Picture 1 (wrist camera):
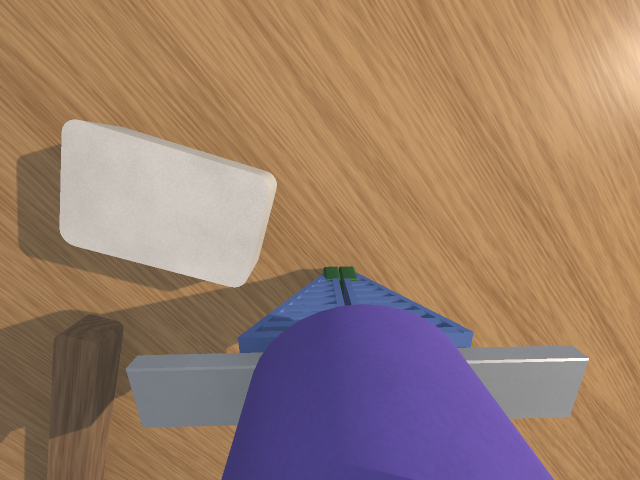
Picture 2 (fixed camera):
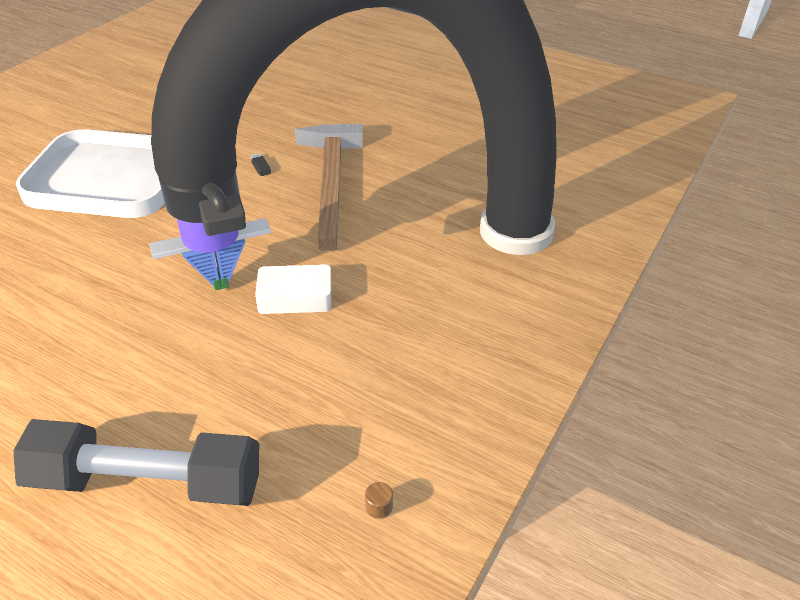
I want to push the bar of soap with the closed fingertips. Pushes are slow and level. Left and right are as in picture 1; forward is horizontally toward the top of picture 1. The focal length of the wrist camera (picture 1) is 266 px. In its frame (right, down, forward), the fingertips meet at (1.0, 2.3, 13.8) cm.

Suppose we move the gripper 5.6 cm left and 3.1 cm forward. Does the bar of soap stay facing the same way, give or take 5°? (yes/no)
yes
